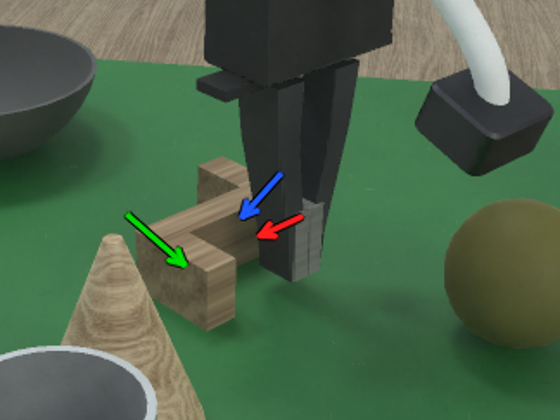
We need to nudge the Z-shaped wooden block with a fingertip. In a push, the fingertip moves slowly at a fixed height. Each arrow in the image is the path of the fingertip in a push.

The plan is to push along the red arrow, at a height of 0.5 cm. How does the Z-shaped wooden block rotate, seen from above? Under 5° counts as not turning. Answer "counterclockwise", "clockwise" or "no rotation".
no rotation
